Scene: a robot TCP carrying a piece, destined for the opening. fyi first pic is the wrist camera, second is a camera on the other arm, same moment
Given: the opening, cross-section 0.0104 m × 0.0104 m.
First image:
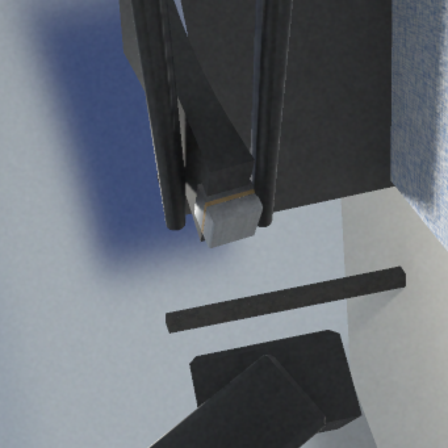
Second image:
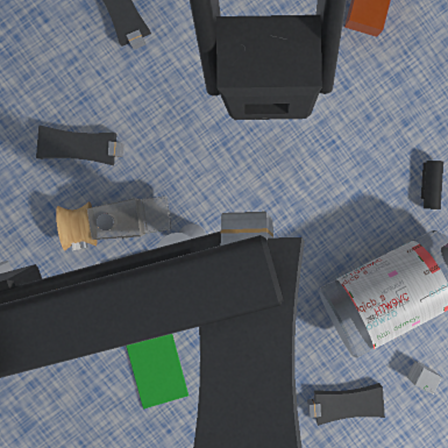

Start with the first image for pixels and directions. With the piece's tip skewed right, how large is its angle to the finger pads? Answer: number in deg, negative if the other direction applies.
+19

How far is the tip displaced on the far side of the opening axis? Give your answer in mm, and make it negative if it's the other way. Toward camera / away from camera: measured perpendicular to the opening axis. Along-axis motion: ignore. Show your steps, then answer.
The first image: tip at (235, 230), opening at (260, 354)
The second image: tip at (248, 215), opening at (266, 109)
Let g be the gap along the axis, d the offset away from the first image's camera, and s the offset to the right in the first image
s ≈ 0.6 mm
In the first image it looks 24.7 mm out along the axis: 0.97 g - 0.23 d = 24.7
In the second image it looks -4.6 mm across the axis (right is positive): 1.0 d - 0.09 s = -4.6
Solving: g = 24.4 mm, d = -4.5 mm
So: -4.5

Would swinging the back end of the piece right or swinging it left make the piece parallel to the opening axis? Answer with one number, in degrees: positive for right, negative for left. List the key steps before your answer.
Tip at (235, 230)
30 mm back along its center line: (183, 109)
If it were straight, that would be at (206, 103)
The difference has a component of 23.4 px left
At about 4.77 px/mm, that's 23.4 / 4.77 = 4.9 mm
Its back end leans asin(4.9 / 30) = 9° that way, so its tip points right
So: +9

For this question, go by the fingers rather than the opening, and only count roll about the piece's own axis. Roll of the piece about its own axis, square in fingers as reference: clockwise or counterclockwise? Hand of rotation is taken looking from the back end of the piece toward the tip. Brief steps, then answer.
Across its tip, its midline runs from (212, 236) to (258, 223)
Square in the fingers, that would run from (212, 238) to (258, 221)
So it's rolled about 7° counterclockwise
So: counterclockwise

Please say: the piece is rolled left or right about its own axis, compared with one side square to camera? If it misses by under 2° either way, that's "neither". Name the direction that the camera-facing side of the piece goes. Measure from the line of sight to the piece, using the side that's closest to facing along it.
right

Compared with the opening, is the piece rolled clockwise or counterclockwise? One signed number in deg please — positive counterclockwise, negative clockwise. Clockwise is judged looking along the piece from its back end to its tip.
+8
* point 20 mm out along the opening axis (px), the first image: (239, 259)
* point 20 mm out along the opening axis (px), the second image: (267, 196)
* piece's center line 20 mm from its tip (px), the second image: (248, 304)
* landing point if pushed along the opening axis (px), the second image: (246, 109)
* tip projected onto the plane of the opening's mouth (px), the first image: (262, 347)
